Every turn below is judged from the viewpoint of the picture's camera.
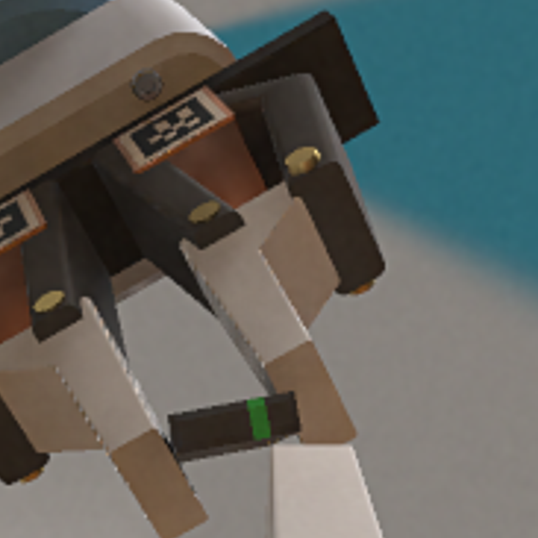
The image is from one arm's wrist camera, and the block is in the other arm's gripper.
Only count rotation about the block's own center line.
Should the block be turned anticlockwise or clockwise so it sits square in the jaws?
anticlockwise
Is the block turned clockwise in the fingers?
yes
